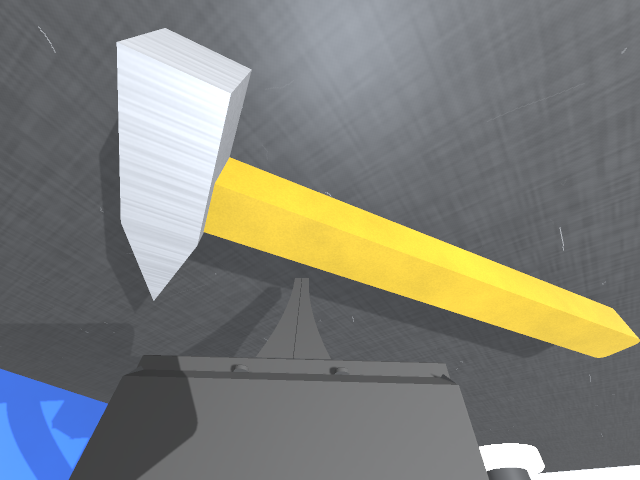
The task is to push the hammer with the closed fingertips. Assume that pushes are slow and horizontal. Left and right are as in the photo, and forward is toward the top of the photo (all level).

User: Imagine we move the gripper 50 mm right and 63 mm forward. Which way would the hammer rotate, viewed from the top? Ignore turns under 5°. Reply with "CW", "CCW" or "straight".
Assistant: CCW
